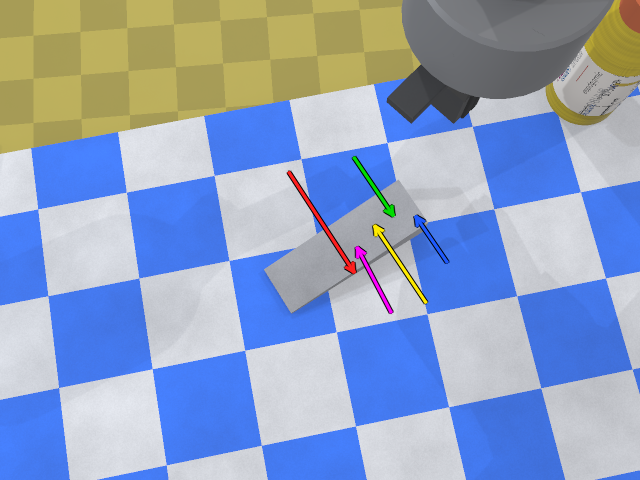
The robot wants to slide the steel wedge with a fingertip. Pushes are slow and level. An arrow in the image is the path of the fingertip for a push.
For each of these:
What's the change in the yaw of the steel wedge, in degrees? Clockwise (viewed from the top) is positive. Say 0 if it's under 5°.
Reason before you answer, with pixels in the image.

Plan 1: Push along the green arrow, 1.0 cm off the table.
Center of mass: (361, 237)
Path: (354, 157) to (392, 215)
Looking along the push, its line passes 2.3 cm left of the center of mass.
Pushing on the left turns it clockwise.
Answer: 24
